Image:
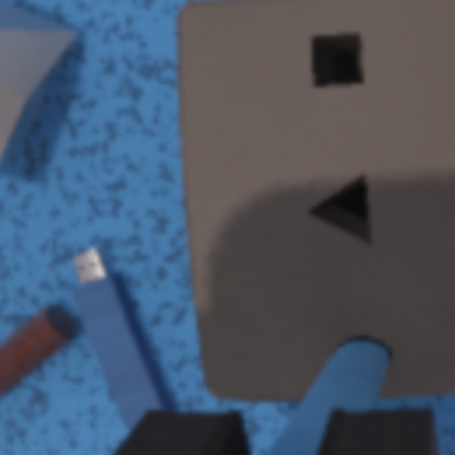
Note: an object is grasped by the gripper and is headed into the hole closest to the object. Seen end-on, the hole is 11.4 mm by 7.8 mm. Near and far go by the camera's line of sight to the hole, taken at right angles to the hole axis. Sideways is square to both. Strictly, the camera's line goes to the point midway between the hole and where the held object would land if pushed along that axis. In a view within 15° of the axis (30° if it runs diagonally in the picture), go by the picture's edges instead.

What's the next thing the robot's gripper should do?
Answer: It's lined up and straight, so slide it straight in.
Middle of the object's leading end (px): (361, 359)
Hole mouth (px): (362, 356)
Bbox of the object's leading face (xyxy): [333, 341, 389, 377]
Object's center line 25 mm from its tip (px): (341, 396)
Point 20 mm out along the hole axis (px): (347, 384)
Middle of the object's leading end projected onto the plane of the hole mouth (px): (363, 356)
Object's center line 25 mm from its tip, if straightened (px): (340, 396)
